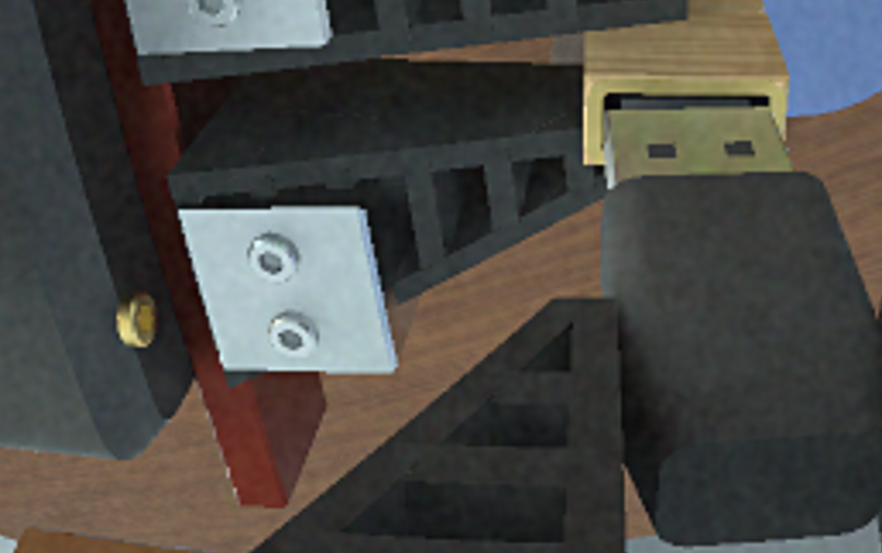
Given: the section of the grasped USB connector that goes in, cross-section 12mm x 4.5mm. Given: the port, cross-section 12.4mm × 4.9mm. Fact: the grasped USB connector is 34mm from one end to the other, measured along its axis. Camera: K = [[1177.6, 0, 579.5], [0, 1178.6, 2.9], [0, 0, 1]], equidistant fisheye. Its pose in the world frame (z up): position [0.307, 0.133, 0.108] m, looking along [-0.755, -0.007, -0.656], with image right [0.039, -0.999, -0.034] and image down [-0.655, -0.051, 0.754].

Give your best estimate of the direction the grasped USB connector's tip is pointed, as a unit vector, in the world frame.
[-0.40, 0.07, -0.91]
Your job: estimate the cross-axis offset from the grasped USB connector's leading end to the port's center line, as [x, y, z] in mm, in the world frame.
[-0.1, 0.0, 0.1]
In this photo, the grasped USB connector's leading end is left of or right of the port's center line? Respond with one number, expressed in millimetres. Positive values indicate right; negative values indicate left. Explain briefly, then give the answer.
Tip at (687, 133), port at (686, 123)
Gap along the axis ≈ 1.8 mm
Pushed straight in, it lands at (685, 122)
Its miss has a component of 0.2 px left
Scale that way ≈ 13.55 px/mm
Offset = 0.2 / 13.55 = 0.0 mm
So: 0.0
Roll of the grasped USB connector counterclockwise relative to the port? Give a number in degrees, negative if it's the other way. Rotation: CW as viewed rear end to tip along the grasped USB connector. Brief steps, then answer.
Across its tip, its midline runs from (604, 135) to (768, 131)
Matched to the port, that would run from (604, 135) to (768, 131)
So it's rolled about 0°
So: 0
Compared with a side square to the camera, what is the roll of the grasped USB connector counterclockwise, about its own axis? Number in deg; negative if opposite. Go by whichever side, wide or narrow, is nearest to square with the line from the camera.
-15
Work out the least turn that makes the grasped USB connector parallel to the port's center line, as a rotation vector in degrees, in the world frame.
[-4, 4, 2]
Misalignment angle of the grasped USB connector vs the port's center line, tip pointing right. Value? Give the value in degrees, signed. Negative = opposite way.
-3
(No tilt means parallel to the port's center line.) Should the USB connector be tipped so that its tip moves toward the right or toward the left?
Its tip should move toward the right.
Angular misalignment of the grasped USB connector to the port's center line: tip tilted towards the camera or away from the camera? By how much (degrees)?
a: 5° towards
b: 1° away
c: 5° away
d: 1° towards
a
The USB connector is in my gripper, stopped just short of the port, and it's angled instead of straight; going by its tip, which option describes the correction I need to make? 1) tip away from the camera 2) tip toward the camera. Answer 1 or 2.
1
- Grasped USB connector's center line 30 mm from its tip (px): (761, 436)
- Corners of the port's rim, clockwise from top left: (602, 92), (771, 94), (766, 153), (601, 152)
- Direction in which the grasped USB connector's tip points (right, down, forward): [-0.05, -0.43, 0.90]
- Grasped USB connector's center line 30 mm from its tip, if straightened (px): (727, 406)
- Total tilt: 6°
